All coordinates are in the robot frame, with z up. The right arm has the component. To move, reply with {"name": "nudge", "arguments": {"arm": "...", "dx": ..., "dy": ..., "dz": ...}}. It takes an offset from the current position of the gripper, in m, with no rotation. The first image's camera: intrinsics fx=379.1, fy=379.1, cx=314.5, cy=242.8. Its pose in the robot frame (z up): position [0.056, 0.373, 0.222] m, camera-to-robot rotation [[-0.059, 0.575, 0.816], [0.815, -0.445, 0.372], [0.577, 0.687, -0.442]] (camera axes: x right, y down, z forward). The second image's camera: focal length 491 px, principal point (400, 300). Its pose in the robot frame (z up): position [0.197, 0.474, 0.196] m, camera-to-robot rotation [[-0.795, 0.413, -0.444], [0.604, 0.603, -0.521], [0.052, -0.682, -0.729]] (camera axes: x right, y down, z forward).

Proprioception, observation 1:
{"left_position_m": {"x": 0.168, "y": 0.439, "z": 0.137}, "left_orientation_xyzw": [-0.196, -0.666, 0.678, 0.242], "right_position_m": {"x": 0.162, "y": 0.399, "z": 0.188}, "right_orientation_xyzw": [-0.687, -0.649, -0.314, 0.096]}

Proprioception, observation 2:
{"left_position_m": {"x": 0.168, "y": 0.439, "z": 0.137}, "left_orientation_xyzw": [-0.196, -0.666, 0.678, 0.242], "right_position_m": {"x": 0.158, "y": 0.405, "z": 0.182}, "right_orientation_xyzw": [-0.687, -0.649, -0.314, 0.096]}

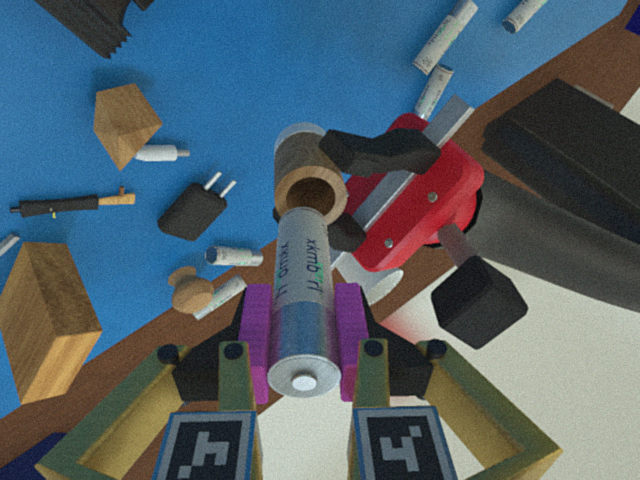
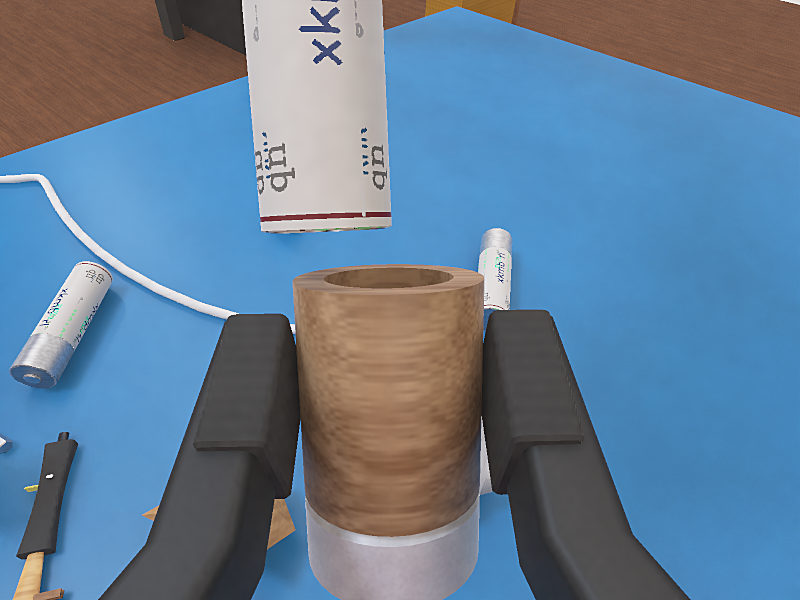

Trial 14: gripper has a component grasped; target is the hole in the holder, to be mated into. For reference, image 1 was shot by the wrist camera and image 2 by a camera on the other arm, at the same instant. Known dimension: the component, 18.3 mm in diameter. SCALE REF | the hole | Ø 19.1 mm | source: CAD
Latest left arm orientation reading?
[-0.196, -0.666, 0.678, 0.242]

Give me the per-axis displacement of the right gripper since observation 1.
{"x": -0.004, "y": 0.006, "z": -0.006}

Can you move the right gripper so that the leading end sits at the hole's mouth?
{"name": "nudge", "arguments": {"arm": "right", "dx": -0.005, "dy": 0.008, "dz": -0.006}}

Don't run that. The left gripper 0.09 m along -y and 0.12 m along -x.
{"name": "nudge", "arguments": {"arm": "left", "dx": -0.120, "dy": -0.090, "dz": 0.000}}
